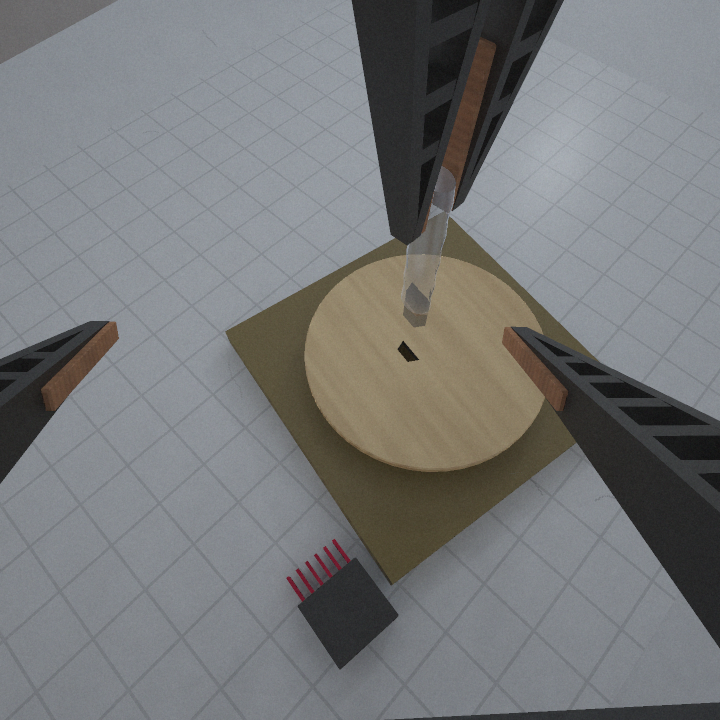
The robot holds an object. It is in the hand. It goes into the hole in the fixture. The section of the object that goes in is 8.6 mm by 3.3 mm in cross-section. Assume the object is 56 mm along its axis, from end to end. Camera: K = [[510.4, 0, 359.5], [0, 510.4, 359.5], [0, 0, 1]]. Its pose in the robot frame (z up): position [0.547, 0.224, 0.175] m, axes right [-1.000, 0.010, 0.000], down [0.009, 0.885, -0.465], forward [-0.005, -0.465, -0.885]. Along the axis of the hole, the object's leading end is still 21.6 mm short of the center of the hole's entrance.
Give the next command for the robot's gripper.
It's lined up and straight, so push it straight in.
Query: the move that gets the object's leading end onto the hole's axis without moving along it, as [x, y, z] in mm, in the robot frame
[0.0, 0.2, 0.0]
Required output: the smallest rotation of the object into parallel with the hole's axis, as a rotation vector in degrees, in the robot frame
[0, 0, 0]
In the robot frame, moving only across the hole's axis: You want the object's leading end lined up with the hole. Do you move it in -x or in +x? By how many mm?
0.0 mm
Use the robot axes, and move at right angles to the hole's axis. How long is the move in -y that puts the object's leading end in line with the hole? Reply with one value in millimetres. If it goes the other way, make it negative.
-0.2
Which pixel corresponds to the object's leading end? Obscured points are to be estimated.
(412, 319)
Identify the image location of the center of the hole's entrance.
(406, 352)
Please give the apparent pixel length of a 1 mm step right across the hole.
2.9
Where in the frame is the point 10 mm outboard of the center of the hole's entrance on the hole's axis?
(409, 338)
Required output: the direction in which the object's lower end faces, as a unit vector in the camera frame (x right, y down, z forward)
[0.00, 0.47, 0.88]
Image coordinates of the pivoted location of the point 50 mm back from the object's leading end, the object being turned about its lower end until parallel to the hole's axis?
(432, 199)
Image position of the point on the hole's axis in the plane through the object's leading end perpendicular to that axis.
(412, 319)
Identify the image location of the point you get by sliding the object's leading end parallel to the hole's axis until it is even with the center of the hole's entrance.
(406, 352)
